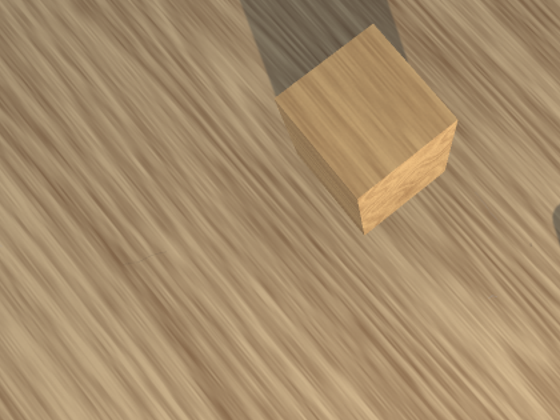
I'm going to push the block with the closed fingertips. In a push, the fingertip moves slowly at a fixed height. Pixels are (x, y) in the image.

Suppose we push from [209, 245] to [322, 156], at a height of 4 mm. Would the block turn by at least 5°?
Yes.
